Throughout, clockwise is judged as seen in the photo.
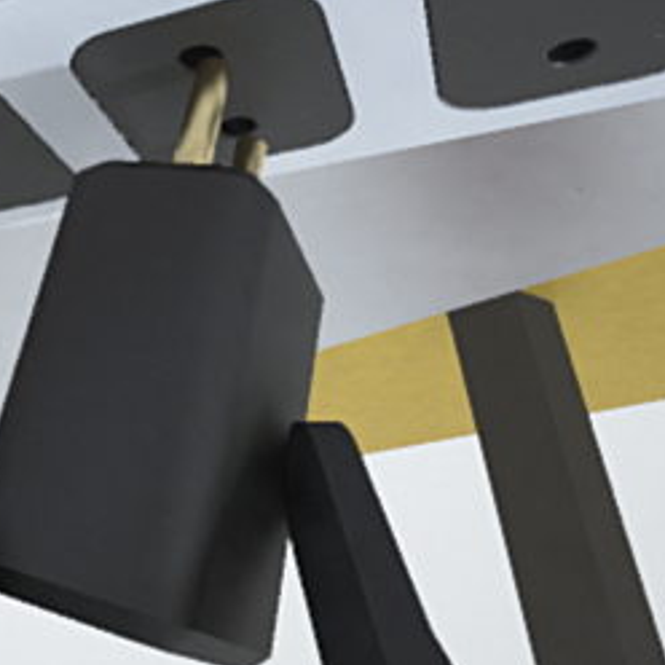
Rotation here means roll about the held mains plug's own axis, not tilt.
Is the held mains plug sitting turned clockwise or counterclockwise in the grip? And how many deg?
Counterclockwise, 26 deg

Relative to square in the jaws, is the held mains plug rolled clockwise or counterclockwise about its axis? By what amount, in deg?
Counterclockwise, 26 deg
